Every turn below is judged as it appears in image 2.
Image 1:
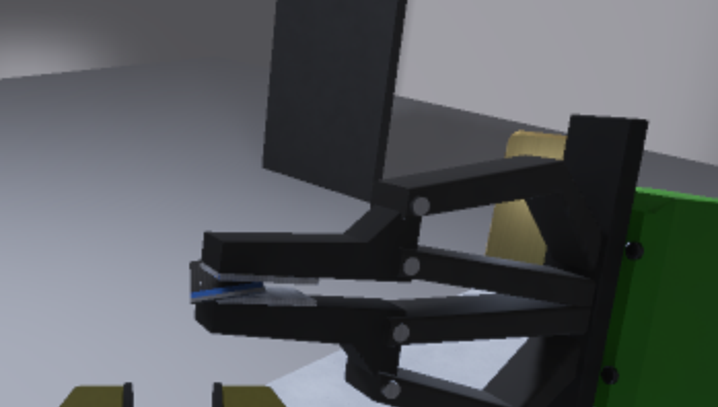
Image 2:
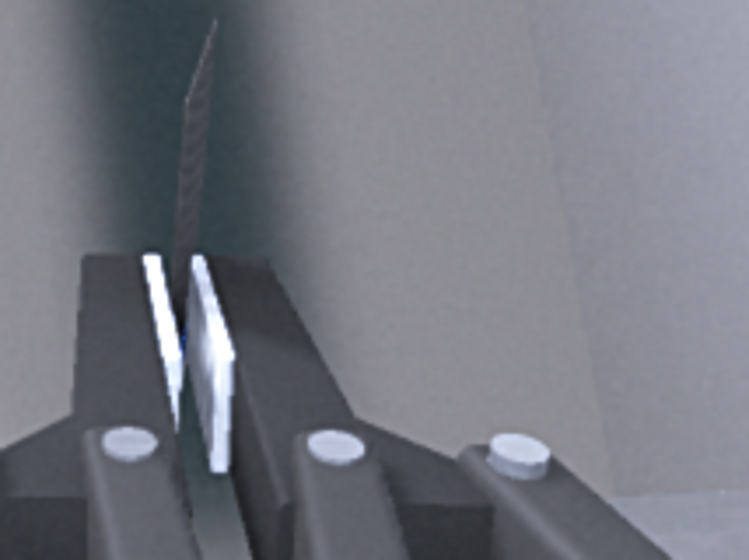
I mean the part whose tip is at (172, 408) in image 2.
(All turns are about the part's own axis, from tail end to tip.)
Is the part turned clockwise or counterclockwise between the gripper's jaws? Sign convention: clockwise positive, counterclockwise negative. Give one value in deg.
+16
